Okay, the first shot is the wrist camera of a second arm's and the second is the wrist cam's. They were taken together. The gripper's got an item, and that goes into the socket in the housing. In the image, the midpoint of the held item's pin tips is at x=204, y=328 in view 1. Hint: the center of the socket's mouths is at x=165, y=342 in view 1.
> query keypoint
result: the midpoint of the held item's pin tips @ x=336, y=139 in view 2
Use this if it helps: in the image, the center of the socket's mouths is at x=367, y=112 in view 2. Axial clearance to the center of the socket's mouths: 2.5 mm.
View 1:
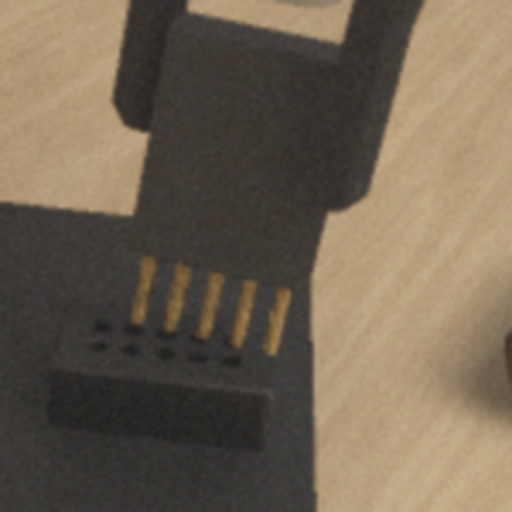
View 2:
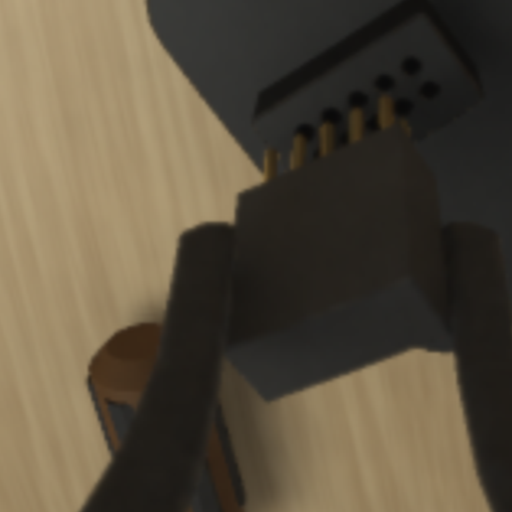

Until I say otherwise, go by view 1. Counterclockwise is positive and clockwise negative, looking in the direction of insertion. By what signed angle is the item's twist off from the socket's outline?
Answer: -6°
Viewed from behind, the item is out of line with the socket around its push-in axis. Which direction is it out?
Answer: Clockwise
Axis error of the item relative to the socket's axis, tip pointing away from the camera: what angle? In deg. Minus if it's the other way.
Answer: -10
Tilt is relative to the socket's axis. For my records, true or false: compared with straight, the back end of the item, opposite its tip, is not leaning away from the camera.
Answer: False
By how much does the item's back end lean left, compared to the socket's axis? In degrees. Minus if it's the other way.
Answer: -5
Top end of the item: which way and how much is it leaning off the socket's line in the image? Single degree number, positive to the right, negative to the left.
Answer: 5°
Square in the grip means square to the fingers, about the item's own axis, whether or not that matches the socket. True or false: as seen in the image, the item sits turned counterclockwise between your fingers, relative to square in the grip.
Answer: True
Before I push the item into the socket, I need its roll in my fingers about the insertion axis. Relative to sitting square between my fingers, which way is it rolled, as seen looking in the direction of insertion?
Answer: Counterclockwise
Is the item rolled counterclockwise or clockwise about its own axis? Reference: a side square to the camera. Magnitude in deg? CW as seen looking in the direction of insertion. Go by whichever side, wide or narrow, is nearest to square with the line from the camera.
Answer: 2 deg clockwise
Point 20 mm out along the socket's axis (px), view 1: x=183, y=178
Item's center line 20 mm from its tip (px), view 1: x=244, y=149
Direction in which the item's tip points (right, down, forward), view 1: [-0.16, 0.89, 0.43]
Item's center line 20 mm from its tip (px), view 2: x=335, y=260
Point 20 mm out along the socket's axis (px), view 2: x=366, y=195
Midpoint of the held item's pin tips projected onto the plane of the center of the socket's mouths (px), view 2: x=336, y=130
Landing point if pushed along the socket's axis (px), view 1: x=202, y=347
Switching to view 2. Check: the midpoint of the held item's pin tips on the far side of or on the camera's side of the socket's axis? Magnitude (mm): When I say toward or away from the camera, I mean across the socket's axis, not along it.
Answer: 2 mm to the far side
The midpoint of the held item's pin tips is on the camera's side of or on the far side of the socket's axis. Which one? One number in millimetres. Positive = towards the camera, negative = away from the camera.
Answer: -2
